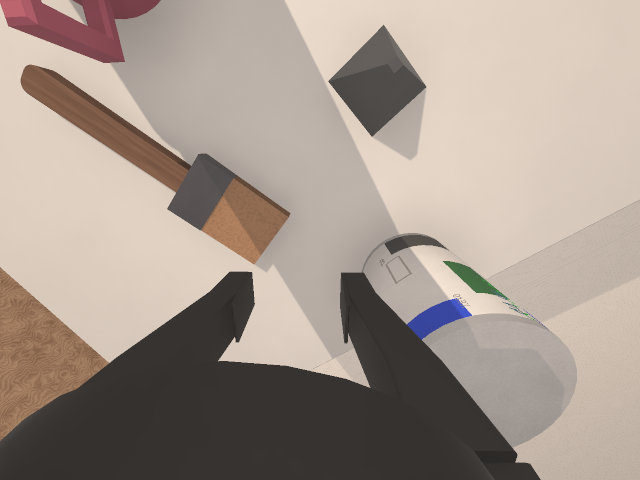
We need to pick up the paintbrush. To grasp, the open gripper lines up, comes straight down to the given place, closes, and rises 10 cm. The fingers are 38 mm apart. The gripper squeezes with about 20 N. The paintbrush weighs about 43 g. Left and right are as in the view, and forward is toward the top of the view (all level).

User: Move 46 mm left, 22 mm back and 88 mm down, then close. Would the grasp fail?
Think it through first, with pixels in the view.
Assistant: Open fingertips: (223, 256) and (272, 257)
Their height above the table: 3 mm
Way in: clear.
The fingers overlap it by 9 mm from their tips.
They only catch its edge, so the first finger pushes it aside.
Answer: Yes.
